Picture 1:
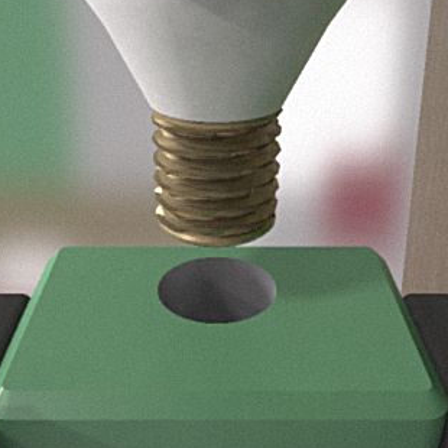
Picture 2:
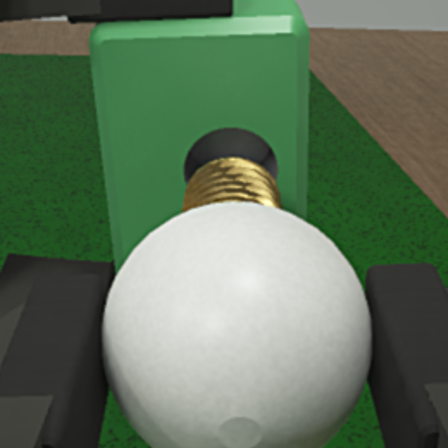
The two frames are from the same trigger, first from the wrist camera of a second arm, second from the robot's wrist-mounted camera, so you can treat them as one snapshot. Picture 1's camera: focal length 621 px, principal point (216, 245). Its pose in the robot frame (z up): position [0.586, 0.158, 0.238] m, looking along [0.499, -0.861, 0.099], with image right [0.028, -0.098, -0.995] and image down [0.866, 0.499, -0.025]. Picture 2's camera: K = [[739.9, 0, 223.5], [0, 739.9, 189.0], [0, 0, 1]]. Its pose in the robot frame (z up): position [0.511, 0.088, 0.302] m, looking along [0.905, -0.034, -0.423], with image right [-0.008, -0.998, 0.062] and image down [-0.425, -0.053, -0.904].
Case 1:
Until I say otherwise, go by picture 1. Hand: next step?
It's lined up and straight, so push it straight in.
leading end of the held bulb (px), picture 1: (216, 219)
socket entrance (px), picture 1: (216, 287)
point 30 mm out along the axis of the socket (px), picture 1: (216, 87)
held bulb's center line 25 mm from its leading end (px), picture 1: (216, 33)
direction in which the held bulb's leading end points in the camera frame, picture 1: [0.00, 0.86, 0.50]
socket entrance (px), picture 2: (230, 171)
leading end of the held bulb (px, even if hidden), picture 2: (231, 199)
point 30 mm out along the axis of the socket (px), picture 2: (233, 256)
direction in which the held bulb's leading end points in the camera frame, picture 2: [-0.01, -0.45, 0.89]
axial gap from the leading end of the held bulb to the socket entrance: 11.4 mm
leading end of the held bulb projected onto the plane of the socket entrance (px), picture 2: (230, 171)
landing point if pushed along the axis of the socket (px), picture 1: (216, 287)
